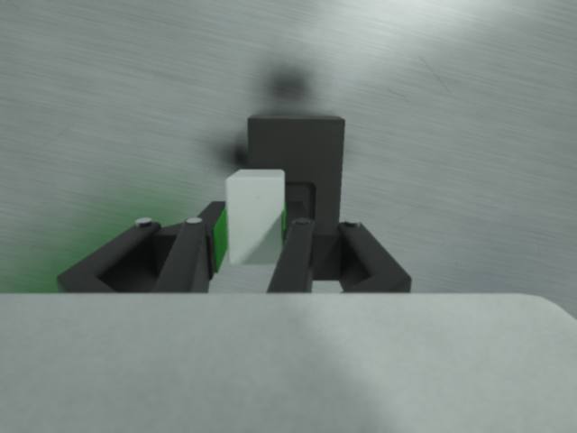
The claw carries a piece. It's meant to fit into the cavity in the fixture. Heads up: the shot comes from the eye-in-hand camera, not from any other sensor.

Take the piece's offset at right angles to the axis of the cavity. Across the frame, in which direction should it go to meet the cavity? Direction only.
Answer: right

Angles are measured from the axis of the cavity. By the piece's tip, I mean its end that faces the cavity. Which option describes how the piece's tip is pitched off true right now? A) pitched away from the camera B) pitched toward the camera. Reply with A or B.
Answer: A

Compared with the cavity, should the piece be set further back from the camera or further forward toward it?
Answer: Further back

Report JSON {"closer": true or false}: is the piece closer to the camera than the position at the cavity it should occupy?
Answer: {"closer": true}

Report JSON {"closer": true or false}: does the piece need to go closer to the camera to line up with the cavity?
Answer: {"closer": false}
